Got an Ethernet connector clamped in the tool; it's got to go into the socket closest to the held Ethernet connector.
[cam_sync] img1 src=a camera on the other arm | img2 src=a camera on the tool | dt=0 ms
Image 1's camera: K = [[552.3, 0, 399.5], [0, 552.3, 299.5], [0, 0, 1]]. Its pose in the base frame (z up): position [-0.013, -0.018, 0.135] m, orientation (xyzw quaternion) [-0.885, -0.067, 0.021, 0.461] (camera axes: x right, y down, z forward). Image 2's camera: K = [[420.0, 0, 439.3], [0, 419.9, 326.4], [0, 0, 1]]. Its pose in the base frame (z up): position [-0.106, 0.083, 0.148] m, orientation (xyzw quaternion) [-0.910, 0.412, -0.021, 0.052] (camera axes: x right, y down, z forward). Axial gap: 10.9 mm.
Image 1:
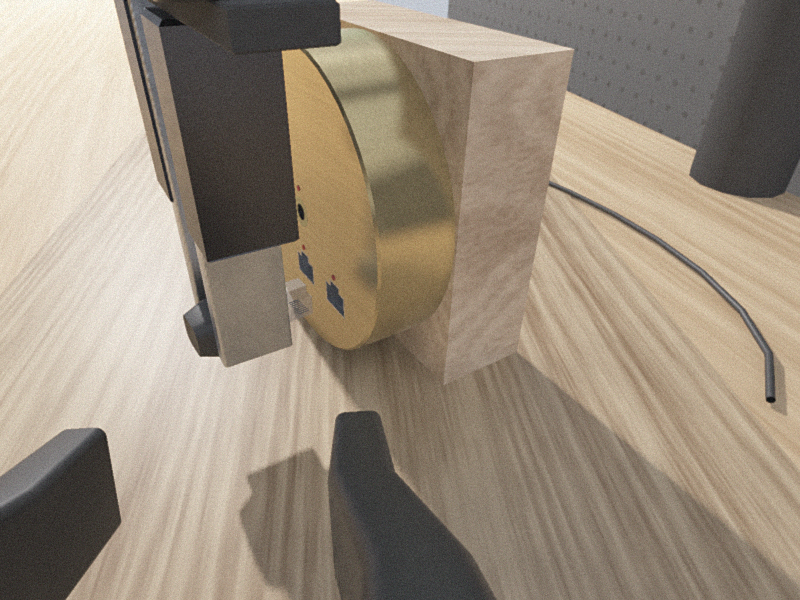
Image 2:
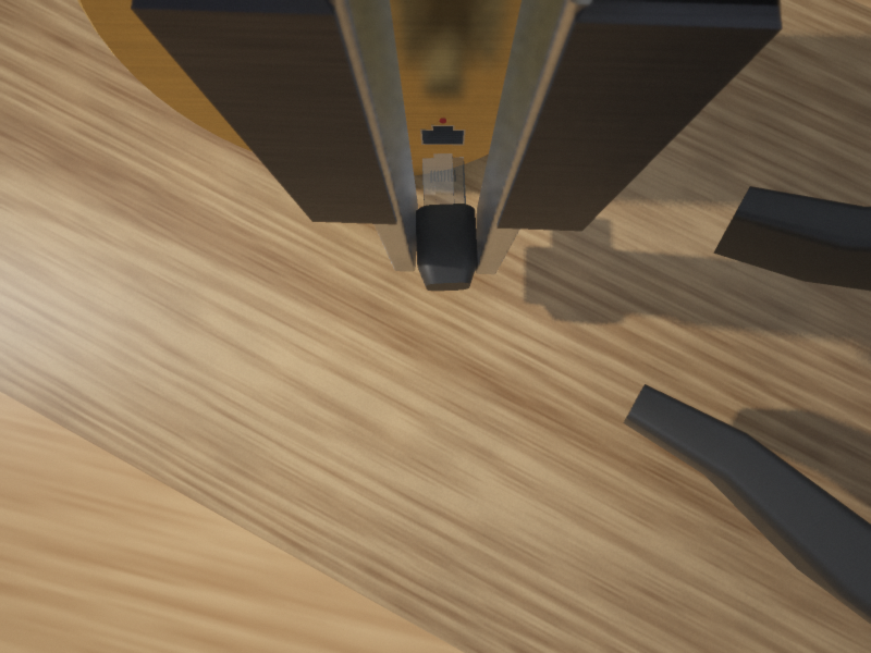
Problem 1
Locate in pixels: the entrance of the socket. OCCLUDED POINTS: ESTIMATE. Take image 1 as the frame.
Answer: (335, 299)
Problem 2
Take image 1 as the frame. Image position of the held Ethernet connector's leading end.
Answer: (304, 296)
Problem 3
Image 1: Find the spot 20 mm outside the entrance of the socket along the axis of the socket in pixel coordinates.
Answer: (278, 317)
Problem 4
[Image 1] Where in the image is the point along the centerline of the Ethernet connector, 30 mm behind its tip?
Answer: (212, 328)
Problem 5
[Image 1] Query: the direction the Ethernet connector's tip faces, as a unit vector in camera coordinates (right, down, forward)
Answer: [0.81, -0.32, 0.49]
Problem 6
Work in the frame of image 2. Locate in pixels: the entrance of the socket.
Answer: (442, 137)
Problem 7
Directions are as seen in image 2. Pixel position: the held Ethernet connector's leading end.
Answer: (443, 163)
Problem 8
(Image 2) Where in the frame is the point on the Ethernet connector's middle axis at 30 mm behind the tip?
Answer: (447, 265)
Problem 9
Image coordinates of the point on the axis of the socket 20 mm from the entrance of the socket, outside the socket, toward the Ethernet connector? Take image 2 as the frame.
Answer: (442, 200)
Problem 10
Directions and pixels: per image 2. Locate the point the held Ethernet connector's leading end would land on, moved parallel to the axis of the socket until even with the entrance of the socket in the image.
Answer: (443, 127)
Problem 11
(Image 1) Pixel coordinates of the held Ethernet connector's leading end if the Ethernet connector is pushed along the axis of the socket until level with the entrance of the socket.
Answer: (334, 286)
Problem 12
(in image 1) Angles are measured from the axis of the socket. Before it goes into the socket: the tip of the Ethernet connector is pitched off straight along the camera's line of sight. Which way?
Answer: Away from the lens
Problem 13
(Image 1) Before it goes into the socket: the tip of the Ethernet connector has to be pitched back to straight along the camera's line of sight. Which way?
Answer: Toward the lens
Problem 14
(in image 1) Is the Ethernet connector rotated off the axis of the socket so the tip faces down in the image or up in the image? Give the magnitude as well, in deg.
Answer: Up, 2°
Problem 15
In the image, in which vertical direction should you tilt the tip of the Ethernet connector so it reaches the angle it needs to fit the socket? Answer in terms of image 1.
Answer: Down
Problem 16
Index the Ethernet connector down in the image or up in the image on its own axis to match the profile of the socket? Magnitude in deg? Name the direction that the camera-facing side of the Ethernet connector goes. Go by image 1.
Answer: 0°
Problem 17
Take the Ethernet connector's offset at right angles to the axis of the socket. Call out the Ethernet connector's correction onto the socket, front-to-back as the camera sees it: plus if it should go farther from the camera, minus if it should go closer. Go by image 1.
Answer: +3 mm
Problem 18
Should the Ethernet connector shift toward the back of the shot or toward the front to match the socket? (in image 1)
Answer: Toward the back
